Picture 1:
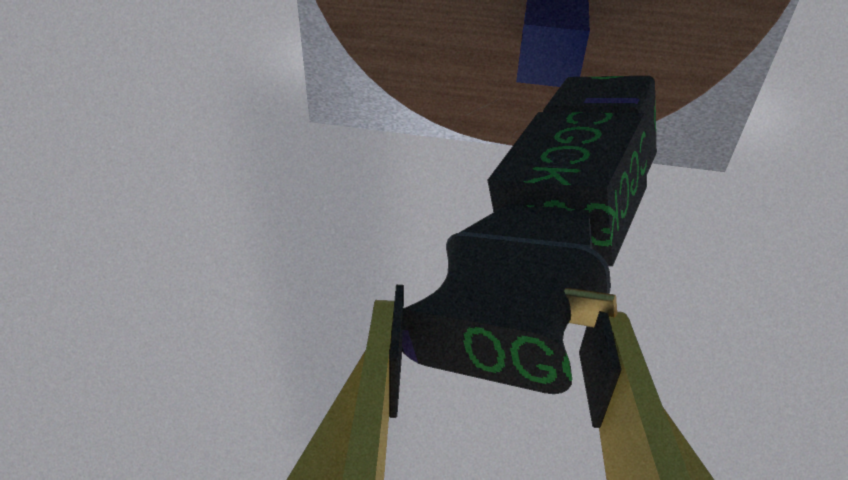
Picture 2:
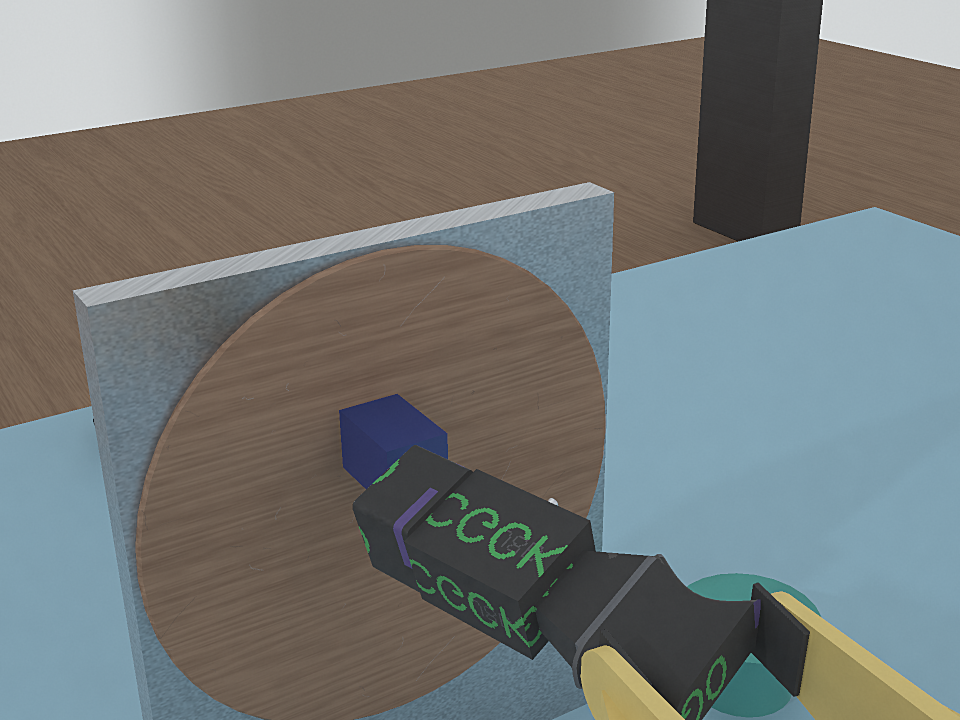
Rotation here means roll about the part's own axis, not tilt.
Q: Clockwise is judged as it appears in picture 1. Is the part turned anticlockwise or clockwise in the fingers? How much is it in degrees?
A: Anticlockwise, 16°
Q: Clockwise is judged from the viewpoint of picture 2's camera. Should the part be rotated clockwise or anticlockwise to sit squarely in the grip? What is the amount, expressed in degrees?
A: Clockwise, 16°
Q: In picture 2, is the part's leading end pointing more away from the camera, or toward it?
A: Away
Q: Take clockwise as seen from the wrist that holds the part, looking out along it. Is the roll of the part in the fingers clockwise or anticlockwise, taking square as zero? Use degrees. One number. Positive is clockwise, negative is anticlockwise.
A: -16
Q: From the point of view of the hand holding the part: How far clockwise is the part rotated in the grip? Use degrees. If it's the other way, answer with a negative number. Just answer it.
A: -16
